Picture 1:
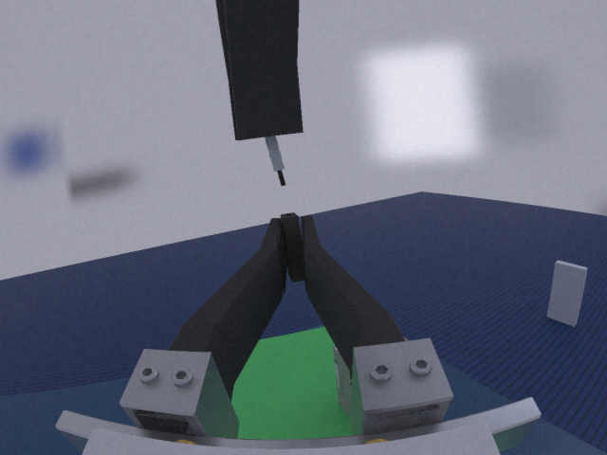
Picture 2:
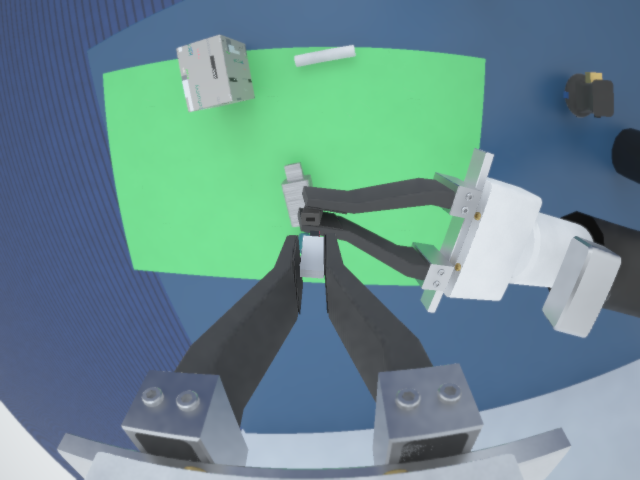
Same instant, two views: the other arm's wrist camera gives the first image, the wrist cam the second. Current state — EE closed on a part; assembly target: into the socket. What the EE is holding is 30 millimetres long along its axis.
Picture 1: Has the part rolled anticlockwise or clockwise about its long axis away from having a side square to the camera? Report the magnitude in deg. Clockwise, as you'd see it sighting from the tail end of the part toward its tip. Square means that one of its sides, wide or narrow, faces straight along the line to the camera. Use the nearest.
Unclear from this view: probably between 23 deg clockwise and 17 deg anticlockwise. A closer look or another angle would help.
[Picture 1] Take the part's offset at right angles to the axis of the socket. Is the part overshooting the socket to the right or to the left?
left
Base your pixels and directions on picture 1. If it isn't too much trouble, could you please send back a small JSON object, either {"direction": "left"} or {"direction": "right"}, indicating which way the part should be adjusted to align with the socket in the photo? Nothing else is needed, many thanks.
{"direction": "right"}
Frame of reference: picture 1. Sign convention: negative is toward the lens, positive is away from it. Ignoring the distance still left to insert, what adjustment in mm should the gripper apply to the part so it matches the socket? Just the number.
4
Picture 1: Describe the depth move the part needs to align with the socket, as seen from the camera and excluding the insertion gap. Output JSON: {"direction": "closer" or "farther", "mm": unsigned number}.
{"direction": "farther", "mm": 4}
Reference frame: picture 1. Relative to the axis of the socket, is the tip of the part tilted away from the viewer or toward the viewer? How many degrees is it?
away, 5 deg
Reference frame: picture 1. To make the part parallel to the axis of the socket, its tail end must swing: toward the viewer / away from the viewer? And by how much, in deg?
away, 5 deg
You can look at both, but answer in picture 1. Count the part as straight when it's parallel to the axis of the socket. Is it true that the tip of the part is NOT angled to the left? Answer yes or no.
yes
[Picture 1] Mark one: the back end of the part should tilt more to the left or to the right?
right
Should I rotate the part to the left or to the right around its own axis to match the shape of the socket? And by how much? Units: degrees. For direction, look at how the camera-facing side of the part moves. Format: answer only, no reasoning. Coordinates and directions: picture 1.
right, 4 deg
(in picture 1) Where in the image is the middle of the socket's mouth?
(288, 214)
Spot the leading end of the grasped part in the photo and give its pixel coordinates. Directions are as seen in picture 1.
(283, 184)
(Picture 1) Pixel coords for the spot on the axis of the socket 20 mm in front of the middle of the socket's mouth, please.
(282, 166)
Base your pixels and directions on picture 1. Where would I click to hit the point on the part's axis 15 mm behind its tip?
(273, 147)
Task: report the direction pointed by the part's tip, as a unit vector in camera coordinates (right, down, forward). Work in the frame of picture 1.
[0.25, 0.92, 0.29]
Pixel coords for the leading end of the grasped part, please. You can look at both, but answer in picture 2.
(315, 232)
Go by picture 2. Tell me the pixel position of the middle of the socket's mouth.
(310, 219)
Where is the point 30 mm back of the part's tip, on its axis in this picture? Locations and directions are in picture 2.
(311, 273)
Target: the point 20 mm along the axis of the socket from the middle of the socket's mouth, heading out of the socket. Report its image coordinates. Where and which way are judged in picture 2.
(304, 236)
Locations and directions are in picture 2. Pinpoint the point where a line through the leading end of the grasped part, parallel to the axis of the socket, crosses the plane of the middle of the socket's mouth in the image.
(317, 222)
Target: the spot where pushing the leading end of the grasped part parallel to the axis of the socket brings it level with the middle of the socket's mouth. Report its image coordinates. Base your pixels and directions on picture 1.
(287, 216)
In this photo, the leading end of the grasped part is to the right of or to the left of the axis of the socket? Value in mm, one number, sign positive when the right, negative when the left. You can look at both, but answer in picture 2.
4
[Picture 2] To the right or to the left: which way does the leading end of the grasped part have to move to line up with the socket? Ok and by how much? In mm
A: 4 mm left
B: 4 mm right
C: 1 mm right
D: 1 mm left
A
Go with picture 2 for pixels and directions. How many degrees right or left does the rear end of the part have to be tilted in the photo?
6° left.
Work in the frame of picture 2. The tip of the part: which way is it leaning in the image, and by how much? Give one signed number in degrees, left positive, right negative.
6°
